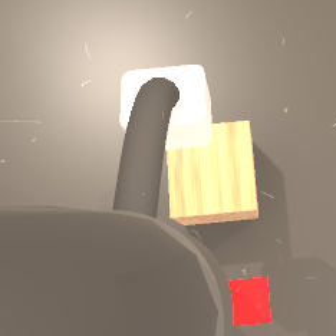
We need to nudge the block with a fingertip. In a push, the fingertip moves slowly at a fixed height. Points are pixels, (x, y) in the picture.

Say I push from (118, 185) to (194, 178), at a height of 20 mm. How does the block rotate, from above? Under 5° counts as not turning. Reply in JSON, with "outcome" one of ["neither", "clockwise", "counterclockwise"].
{"outcome": "neither"}
